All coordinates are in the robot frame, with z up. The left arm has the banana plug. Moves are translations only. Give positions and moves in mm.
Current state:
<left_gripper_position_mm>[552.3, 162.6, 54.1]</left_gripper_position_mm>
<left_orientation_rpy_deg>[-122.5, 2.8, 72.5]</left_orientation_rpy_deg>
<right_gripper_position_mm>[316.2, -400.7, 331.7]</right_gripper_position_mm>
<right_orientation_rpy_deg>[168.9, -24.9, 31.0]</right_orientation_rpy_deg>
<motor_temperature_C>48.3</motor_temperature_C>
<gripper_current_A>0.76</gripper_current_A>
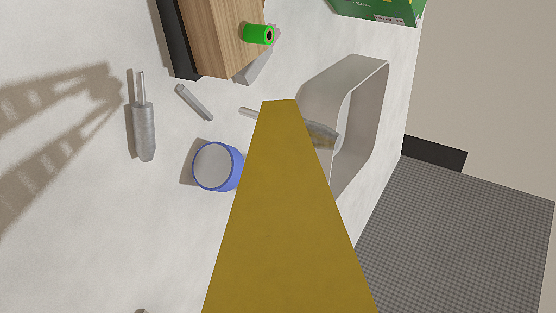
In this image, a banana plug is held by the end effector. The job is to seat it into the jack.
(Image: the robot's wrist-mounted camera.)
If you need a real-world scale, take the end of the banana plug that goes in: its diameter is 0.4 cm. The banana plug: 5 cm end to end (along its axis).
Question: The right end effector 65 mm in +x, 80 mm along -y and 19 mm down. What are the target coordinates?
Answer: [381.2, -480.7, 312.7]
